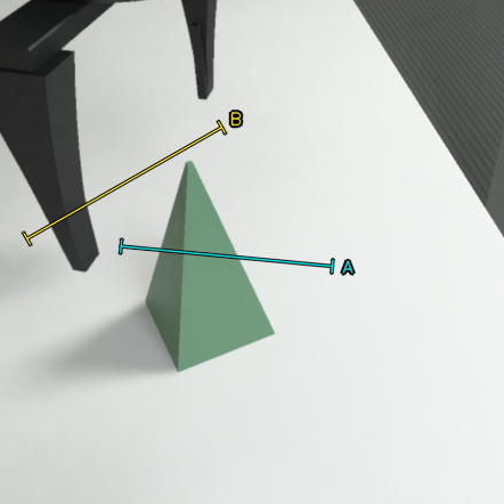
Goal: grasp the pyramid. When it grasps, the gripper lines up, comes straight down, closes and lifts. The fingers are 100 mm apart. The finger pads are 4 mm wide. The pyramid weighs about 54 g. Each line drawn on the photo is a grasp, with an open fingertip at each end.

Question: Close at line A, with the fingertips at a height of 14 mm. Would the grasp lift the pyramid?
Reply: No
